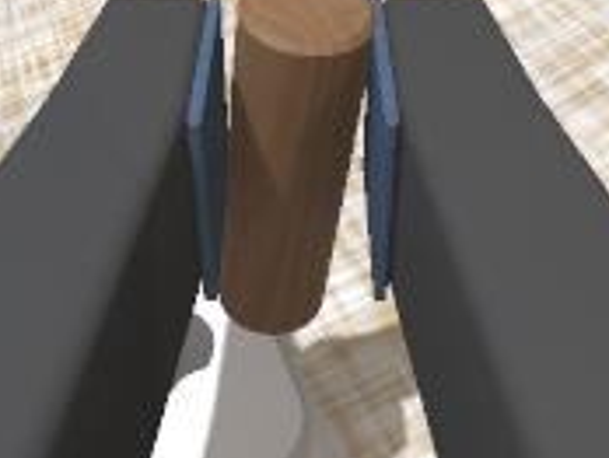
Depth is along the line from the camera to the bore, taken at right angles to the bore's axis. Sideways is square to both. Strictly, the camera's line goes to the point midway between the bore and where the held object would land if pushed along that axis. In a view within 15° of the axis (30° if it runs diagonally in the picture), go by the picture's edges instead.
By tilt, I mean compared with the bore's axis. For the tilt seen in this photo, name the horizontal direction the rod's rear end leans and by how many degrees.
Right, 18°

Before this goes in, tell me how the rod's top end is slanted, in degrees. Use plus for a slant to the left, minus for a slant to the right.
-18°

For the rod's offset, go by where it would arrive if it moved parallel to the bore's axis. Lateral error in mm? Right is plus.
14.1 mm

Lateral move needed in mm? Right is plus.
-14.1 mm
